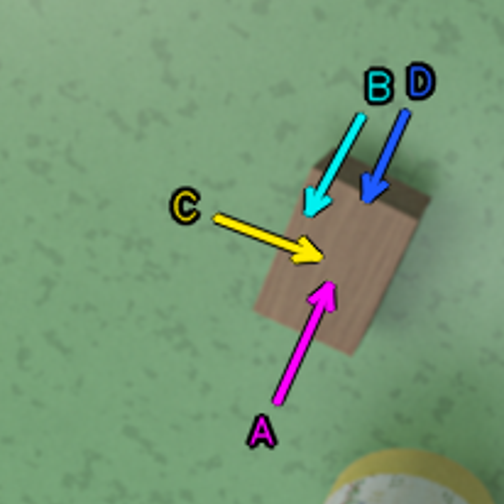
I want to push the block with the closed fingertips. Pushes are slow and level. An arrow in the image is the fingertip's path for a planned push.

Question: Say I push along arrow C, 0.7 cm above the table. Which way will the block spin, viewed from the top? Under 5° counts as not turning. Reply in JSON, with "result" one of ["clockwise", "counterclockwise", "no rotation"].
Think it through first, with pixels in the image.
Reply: The push goes from (217, 218) to (317, 256).
In the image, it goes mostly right.
The center of mass is at (342, 253). Projected to the push's height, it's at (345, 250).
The push's line passes below the center of mass.
Pushing right, below the center of mass, turns it counterclockwise.
Answer: {"result": "counterclockwise"}
